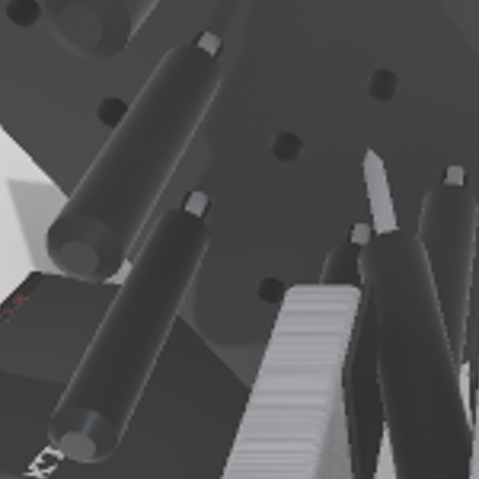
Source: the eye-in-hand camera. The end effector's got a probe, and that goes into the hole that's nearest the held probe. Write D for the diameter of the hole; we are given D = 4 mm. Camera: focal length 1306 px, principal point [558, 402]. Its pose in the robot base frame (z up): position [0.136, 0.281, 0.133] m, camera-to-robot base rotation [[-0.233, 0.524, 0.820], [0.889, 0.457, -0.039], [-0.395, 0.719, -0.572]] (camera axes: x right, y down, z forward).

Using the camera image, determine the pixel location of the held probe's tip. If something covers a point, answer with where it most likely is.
[369, 150]
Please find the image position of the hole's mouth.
[383, 85]
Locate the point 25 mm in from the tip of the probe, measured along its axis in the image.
[397, 282]
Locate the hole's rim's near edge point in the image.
[387, 69]
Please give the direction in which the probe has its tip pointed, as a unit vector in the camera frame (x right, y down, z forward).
[-0.21, -0.65, 0.73]
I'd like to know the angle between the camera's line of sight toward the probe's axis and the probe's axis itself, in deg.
30.3
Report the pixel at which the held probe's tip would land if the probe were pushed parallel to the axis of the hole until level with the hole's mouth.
[387, 88]
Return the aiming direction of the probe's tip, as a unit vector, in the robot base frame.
[0.31, -0.51, -0.80]
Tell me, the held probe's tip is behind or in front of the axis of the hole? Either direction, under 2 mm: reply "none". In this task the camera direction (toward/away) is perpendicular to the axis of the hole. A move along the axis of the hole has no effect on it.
none
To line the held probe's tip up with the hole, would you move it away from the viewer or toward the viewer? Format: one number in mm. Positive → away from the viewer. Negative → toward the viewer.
-0.2
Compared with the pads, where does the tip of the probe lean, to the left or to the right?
Left
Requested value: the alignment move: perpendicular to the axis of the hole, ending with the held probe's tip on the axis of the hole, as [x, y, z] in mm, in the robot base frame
[-0.3, -0.5, 0.1]
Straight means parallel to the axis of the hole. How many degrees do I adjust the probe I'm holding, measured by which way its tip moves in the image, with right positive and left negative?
13.5°
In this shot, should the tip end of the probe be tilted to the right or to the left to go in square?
It should be tilted to the right.
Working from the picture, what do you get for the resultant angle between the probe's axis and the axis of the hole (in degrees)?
13.5
